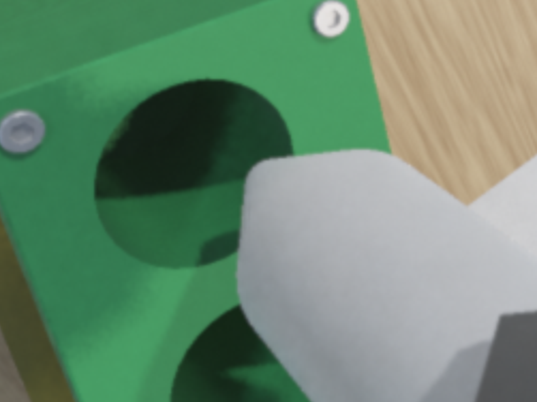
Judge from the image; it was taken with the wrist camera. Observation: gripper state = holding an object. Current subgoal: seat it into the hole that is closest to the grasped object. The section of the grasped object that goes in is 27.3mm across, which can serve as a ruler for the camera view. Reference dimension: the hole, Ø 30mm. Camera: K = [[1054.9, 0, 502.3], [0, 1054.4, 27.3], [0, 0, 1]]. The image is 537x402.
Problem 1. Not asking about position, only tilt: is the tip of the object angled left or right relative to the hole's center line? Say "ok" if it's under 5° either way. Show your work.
Tip at (268, 182)
50 mm back along its center line: (446, 352)
If it were straight, that would be at (442, 350)
The difference has a component of 4.3 px right
At about 8.71 px/mm, that's 4.3 / 8.71 = 0.5 mm
Its back end leans asin(0.5 / 50) = 1° that way, so its tip points left
Final answer: ok

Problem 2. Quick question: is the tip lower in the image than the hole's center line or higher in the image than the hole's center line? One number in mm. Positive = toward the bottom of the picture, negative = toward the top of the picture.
-1.3

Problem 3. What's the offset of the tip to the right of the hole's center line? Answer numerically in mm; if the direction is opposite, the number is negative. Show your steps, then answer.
Tip at (268, 182), hole at (199, 175)
Gap along the axis ≈ 10.7 mm
Pushed straight in, it lands at (242, 157)
Its miss has a component of 44.9 px right
Scale that way ≈ 6.67 px/mm
Offset = 44.9 / 6.67 = 6.7 mm
Final answer: 6.7
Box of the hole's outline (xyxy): [94, 78, 293, 268]
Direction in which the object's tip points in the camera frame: [-0.55, -0.24, 0.80]
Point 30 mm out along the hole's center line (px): (274, 258)
